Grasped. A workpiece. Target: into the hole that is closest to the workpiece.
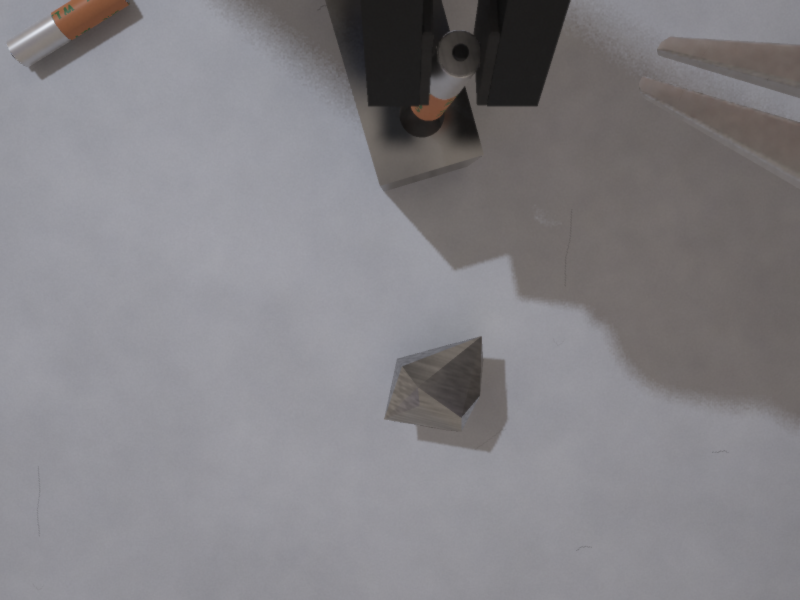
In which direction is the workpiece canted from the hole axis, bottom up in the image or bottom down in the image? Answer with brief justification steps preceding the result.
Bottom at (428, 102)
30 mm back along its center line: (447, 71)
If it were straight, that would be at (433, 81)
The difference has a component of 10.1 px up in the image
At about 4.29 px/mm, that's 10.1 / 4.29 = 2.4 mm
Its top leans asin(2.4 / 30) = 5° that way, so its bottom points down in the image
Answer: down
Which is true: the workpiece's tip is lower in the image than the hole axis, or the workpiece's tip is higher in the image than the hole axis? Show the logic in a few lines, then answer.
Bottom at (428, 102), hole at (421, 114)
Gap along the axis ≈ 7.8 mm
Pushed straight in, it lands at (427, 106)
Its miss has a component of 7.5 px up in the image
Scale that way ≈ 3.46 px/mm
Offset = 7.5 / 3.46 = 2.2 mm
Answer: higher
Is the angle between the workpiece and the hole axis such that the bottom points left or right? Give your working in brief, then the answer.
Bottom at (428, 102)
30 mm back along its center line: (447, 71)
If it were straight, that would be at (433, 81)
The difference has a component of 14.6 px right
At about 4.15 px/mm, that's 14.6 / 4.15 = 3.5 mm
Its top leans asin(3.5 / 30) = 7° that way, so its bottom points left
Answer: left
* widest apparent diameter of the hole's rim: 47 px
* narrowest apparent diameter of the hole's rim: 45 px
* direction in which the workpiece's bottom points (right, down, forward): [-0.12, -0.05, 0.99]
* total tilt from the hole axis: 8°
